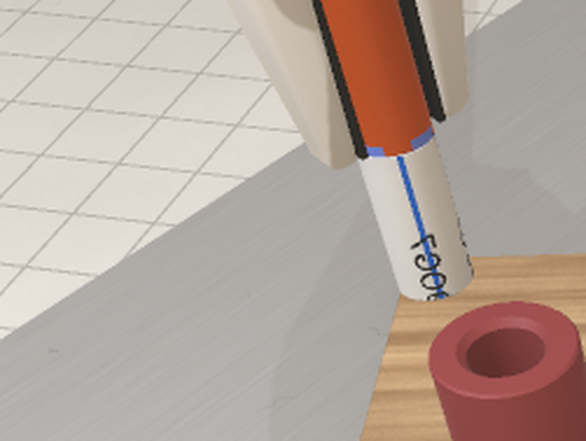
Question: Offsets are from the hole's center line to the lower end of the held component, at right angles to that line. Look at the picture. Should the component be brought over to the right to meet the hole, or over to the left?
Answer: right
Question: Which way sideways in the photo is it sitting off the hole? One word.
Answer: left
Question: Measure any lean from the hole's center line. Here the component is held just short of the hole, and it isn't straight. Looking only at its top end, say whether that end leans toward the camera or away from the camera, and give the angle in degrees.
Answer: Away from the camera, 5°
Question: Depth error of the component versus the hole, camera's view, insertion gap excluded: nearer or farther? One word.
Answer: farther
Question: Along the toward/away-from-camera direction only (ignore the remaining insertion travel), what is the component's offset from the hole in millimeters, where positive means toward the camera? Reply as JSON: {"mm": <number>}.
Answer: {"mm": -14.8}
